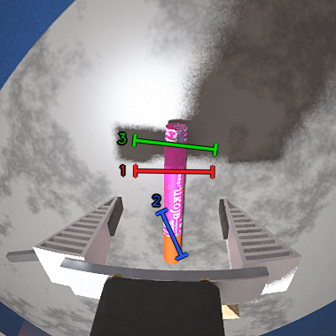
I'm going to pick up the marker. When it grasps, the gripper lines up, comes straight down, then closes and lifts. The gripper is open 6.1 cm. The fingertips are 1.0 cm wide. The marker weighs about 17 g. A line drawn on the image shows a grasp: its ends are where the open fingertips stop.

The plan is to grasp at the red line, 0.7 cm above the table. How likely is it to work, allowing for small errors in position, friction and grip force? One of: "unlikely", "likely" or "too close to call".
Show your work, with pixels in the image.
Open fingertips: (135, 170) and (212, 172)
Way in: clear.
The fingers overlap it by 0.9 cm from their tips.
Width at the pads: 1.5 cm
Once gripped, the pads press on it head-on.
Weight: about 17 g
Center of mass: (173, 205), 3.3 cm horizontally from the middle of where it's gripped
The pads can hold that.
Answer: likely
